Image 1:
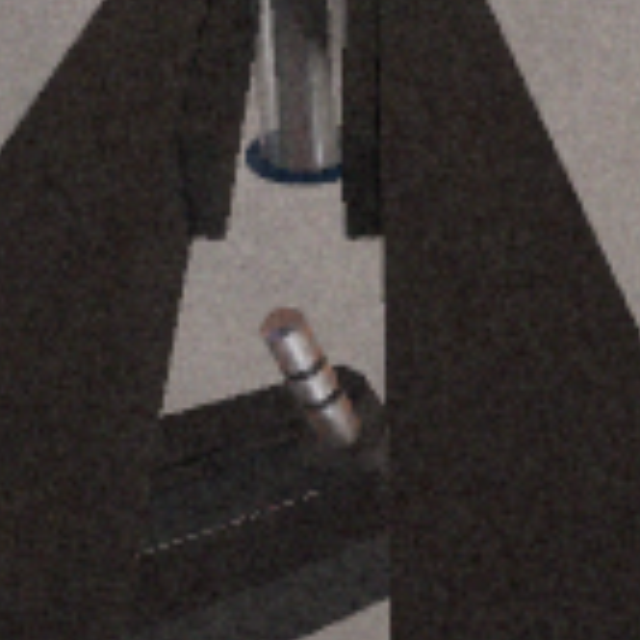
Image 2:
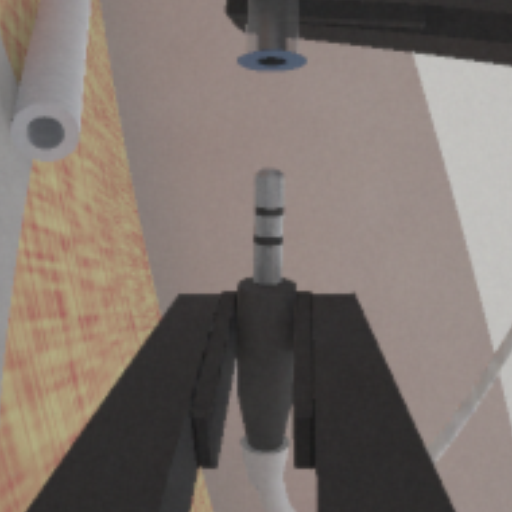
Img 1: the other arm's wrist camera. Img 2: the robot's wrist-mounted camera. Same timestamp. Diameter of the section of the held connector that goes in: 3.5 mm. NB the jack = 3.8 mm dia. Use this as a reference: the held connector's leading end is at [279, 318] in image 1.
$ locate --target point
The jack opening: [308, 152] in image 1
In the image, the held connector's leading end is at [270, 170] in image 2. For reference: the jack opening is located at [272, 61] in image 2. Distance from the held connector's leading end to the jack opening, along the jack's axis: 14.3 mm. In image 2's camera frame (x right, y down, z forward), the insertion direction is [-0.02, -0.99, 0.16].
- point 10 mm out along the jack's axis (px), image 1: [316, 269]
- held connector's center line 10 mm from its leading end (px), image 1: [325, 405]
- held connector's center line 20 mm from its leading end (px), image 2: [266, 330]
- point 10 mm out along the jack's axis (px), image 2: [271, 139]
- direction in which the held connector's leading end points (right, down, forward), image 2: [0.04, -0.99, -0.13]
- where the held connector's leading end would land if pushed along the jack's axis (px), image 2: [270, 53]
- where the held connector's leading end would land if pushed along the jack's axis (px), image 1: [264, 155]
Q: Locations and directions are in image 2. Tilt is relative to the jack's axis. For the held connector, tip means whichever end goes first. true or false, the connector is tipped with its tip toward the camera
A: true
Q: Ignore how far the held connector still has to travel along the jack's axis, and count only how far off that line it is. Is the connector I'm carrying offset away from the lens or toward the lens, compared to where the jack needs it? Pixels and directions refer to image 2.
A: It's offset toward the lens.
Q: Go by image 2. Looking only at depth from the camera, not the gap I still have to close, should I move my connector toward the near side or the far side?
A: Toward the far side.
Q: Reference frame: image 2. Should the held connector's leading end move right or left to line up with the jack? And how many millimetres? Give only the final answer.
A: 0.2 mm right
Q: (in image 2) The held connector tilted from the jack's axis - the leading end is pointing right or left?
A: right
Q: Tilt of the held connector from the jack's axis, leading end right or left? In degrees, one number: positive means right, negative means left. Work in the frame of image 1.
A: -17
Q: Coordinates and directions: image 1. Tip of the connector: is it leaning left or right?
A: Left.
